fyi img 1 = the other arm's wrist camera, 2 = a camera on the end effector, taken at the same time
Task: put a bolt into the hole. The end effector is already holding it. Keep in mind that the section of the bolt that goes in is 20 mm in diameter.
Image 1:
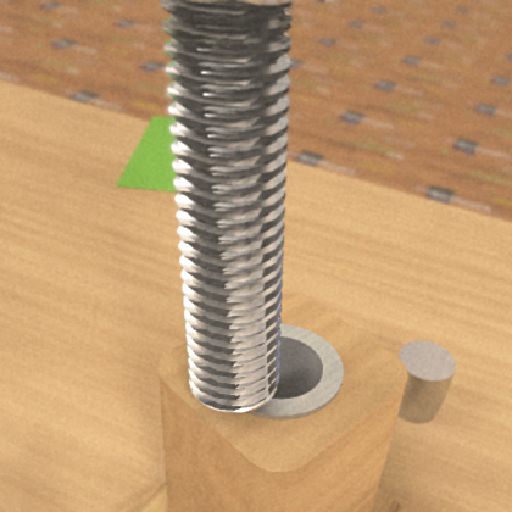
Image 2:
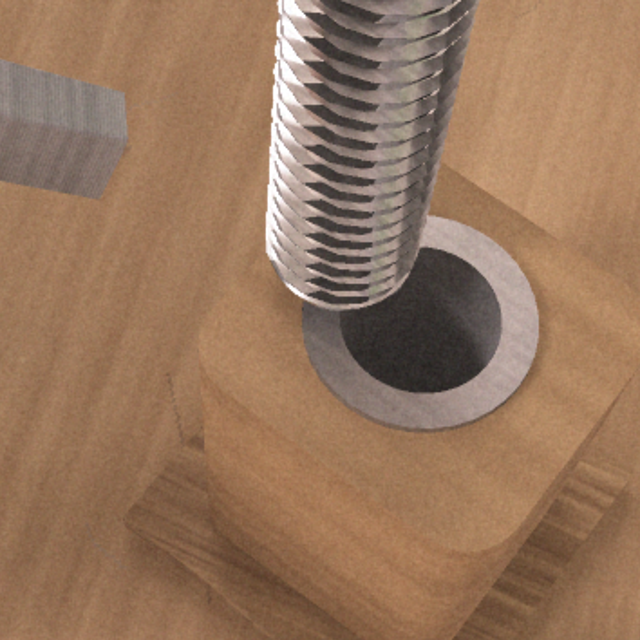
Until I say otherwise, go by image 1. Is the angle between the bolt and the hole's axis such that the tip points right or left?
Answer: Right

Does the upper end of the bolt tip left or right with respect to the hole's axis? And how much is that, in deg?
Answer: Left, 2 deg

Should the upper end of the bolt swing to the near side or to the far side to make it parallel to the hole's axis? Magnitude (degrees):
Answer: Near side, 1 deg

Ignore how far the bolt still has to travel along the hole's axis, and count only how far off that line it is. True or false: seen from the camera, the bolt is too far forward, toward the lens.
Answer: True

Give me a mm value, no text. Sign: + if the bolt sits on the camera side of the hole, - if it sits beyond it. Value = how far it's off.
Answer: 9.2

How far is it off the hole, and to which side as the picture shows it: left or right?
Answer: 9.9 mm to the left

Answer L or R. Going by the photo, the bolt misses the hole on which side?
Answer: L

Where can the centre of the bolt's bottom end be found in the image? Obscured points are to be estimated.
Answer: (234, 383)

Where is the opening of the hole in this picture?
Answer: (278, 365)

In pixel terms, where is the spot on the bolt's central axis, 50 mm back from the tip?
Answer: (230, 177)

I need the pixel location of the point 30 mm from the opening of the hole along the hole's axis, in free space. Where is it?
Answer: (288, 262)

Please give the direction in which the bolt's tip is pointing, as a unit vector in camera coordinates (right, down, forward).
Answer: [-0.07, 0.81, 0.59]

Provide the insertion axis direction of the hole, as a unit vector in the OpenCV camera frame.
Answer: [-0.11, 0.79, 0.60]

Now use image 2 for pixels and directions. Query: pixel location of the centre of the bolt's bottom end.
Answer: (341, 248)

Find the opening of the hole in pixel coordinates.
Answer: (420, 318)

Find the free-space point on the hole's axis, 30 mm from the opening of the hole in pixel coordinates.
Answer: (454, 193)

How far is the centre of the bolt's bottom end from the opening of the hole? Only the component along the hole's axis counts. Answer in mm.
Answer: 2.8 mm

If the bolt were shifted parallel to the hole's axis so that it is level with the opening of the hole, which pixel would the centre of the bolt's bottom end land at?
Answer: (339, 259)

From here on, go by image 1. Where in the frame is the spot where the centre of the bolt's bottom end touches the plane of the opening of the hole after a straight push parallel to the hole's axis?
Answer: (234, 392)

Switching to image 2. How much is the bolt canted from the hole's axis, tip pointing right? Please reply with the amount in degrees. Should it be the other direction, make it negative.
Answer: 0
